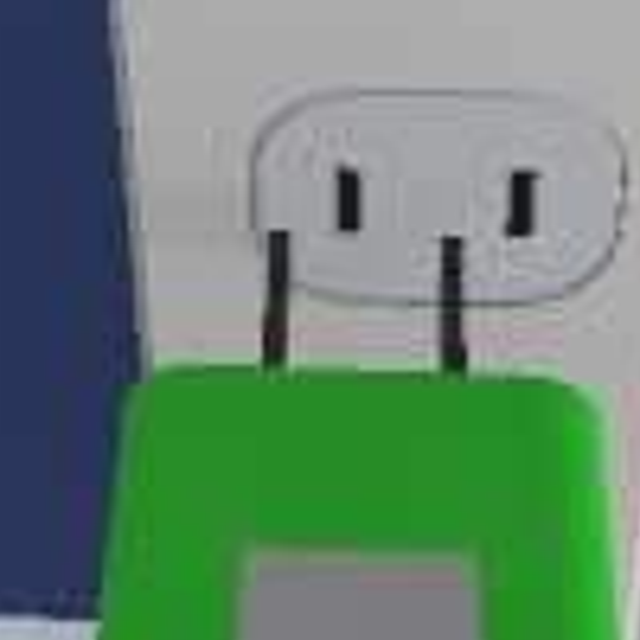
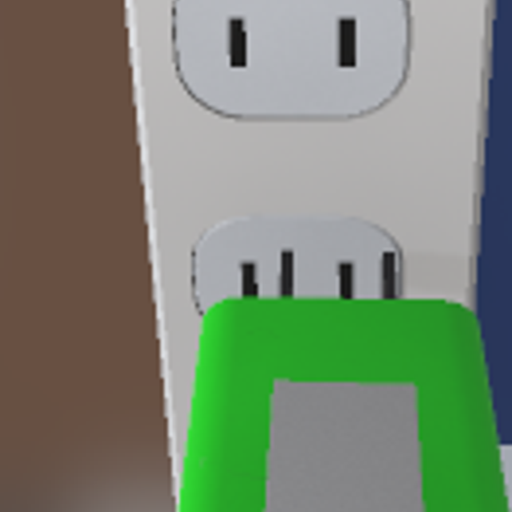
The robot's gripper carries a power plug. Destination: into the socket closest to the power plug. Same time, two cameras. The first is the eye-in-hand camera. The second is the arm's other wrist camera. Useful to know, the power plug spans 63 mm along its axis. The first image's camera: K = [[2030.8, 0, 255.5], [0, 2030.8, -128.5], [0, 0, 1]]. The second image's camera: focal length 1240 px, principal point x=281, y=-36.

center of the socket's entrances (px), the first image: x=435, y=202
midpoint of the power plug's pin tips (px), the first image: x=365, y=257
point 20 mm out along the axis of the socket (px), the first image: x=441, y=417
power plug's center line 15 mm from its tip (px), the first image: x=361, y=426
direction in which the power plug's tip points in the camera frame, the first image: [0.06, -0.63, 0.78]
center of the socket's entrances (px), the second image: x=297, y=281
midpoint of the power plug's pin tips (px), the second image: x=337, y=269
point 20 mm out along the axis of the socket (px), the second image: x=293, y=404
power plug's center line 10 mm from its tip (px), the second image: x=338, y=324
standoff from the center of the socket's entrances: 1.9 mm
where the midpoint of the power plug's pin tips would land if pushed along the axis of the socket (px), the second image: x=337, y=259
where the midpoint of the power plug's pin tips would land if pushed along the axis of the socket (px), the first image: x=365, y=239

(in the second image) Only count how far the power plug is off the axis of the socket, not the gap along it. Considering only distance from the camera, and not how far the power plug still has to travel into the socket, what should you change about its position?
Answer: Move it farther from the camera

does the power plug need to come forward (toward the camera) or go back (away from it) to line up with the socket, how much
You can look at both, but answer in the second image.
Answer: back, 4.1 mm

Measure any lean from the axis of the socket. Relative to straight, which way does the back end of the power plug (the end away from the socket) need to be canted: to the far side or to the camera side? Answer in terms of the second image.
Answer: Far side
